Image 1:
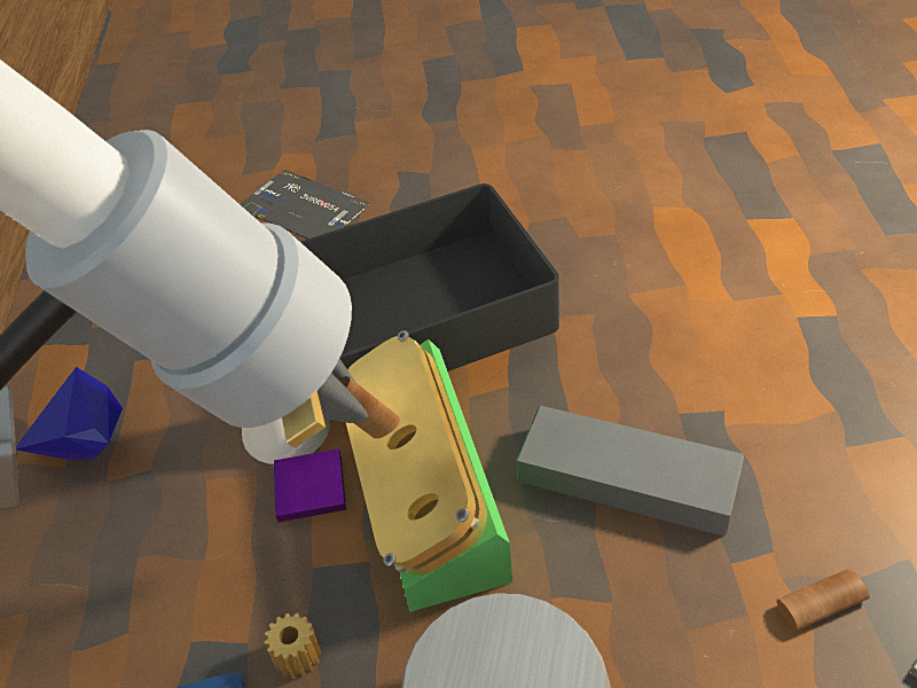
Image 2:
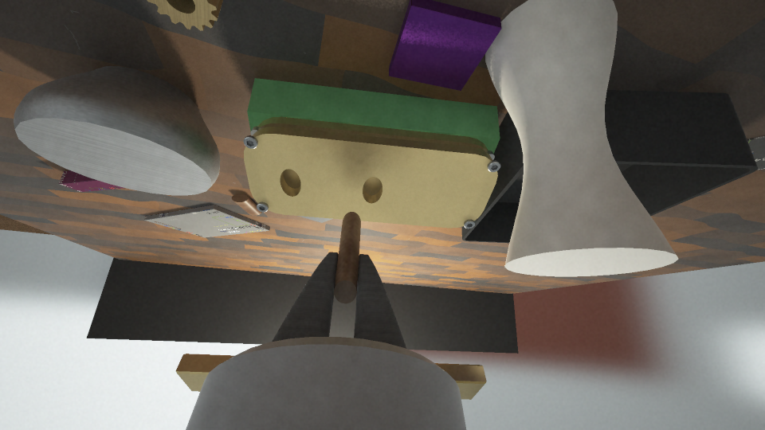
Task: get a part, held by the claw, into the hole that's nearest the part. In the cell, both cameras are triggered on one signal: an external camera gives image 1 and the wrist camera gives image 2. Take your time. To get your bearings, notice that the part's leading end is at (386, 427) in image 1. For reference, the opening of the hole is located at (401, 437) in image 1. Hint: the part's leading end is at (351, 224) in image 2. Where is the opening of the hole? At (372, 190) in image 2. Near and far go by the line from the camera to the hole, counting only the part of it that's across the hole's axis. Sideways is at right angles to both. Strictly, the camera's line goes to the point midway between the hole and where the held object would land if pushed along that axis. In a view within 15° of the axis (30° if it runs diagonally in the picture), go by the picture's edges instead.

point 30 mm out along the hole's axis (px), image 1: (367, 410)
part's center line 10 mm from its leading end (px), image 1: (374, 418)
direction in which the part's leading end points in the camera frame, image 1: [0.52, 0.49, 0.70]
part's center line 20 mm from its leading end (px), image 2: (348, 254)
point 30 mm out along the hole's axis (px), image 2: (371, 229)
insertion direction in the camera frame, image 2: [-0.01, -0.68, 0.73]
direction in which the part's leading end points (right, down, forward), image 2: [-0.01, -0.68, 0.73]
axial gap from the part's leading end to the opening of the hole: 23.5 mm
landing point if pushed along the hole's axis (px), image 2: (354, 194)
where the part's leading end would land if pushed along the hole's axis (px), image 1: (412, 447)
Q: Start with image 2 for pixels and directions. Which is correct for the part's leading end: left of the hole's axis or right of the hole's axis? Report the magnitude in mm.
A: 10.0 mm left
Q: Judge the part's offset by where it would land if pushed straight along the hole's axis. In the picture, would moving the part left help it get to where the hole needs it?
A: No
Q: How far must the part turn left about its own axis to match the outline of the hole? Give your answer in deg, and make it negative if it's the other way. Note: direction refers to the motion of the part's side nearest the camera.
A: -1
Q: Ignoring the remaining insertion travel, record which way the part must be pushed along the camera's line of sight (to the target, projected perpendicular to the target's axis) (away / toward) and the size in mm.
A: Toward, 3.9 mm
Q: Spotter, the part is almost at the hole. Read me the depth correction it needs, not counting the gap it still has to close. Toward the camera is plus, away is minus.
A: +3.9 mm
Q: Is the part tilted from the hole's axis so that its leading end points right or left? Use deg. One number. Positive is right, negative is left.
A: 0
